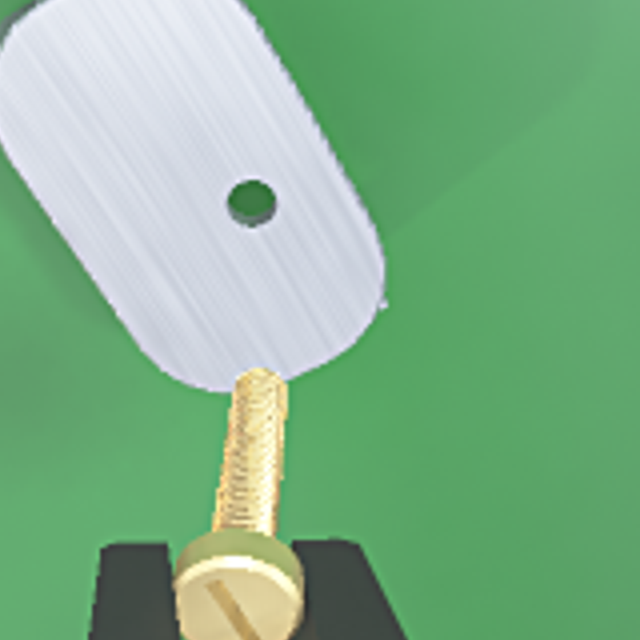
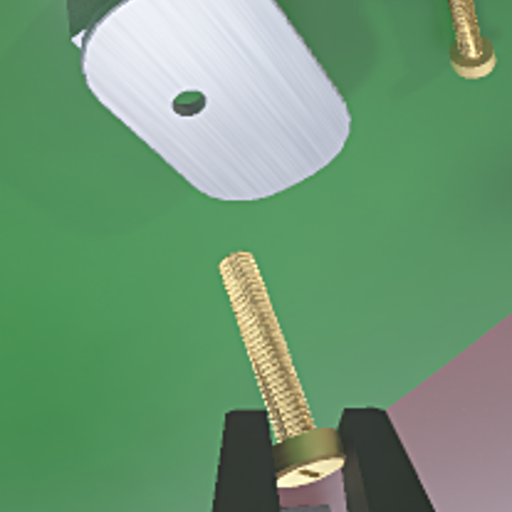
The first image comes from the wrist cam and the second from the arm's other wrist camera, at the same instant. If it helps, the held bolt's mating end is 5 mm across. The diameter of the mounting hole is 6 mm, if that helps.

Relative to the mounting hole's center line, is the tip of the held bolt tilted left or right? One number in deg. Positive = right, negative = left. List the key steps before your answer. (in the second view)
Tip at (235, 261)
30 mm back along its center line: (308, 468)
If it were straight, that would be at (288, 470)
The difference has a component of 19.5 px right
At about 8.6 px/mm, that's 19.5 / 8.6 = 2.3 mm
Its tail end leans asin(2.3 / 30) = 4° that way, so its tip points left
Final answer: -4
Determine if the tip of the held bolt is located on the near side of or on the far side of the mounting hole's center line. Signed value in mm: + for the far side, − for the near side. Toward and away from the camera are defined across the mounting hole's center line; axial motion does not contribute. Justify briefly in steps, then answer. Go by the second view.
The second view: tip at (235, 261), mounting hole at (189, 103)
The first view: tip at (260, 390), mounting hole at (252, 203)
Let g be the gap along the axis, d the offset away from the second view's camera, and s the offset to the right in the second view
s ≈ 0.6 mm
In the second view it looks 22.0 mm out along the axis: 0.68 g + 0.73 d = 22.0
In the first view it looks 16.8 mm out along the axis: 0.41 g - 0.91 d + 0.05 s = 16.8
Solving: g = 35.1 mm, d = -2.6 mm
Final answer: -2.6
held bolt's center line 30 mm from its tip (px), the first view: (235, 607)
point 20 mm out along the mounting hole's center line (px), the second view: (213, 191)
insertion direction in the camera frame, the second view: [-0.16, -0.81, 0.57]
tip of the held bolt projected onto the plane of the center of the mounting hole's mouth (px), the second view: (189, 91)
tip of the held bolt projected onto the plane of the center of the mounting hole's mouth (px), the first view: (250, 225)
